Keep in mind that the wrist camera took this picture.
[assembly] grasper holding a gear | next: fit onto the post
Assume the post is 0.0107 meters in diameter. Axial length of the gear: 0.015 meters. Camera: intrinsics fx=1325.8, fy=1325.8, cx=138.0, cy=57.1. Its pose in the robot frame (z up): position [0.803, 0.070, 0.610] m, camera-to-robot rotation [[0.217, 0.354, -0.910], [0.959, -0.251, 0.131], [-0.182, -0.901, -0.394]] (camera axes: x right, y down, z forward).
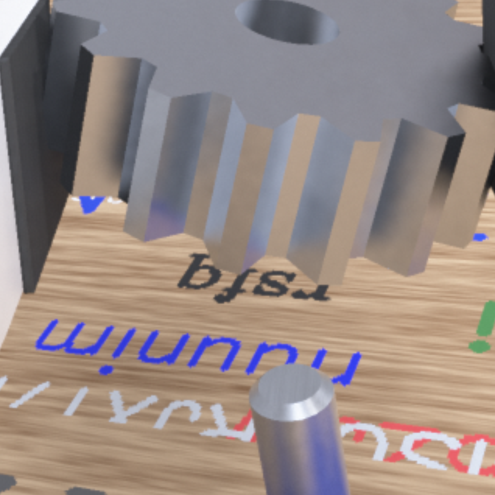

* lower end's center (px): (258, 149)
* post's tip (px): (289, 383)
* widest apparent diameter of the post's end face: 63 px
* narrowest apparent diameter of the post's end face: 40 px
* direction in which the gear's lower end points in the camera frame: [-0.16, 0.89, 0.43]
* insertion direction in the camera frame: [0.18, 0.90, 0.39]
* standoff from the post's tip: 36.3 mm
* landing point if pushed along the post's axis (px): (302, 414)

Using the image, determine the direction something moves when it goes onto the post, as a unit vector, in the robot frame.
[0.00, 0.00, -1.00]

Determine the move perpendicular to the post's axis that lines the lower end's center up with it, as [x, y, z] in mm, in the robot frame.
[-6.2, 0.4, 0.0]

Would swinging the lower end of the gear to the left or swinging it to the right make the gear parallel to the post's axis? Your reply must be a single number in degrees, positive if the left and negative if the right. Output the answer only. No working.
-19.4

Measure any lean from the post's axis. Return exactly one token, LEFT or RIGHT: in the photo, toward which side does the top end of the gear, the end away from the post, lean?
RIGHT

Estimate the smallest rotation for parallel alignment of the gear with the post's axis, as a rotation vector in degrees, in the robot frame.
[18, -6, 0]

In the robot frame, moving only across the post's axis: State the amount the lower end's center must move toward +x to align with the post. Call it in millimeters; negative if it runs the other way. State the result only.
-6.2

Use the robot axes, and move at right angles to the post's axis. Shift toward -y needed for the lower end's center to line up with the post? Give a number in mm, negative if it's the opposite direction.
-0.4

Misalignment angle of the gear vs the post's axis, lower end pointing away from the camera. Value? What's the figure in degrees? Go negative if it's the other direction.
2.3

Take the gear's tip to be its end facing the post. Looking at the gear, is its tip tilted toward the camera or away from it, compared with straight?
away

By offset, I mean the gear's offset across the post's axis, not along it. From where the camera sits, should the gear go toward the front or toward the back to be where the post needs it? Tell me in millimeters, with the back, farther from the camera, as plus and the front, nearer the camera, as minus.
+6.1 mm

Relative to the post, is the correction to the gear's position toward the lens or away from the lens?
Away from the lens
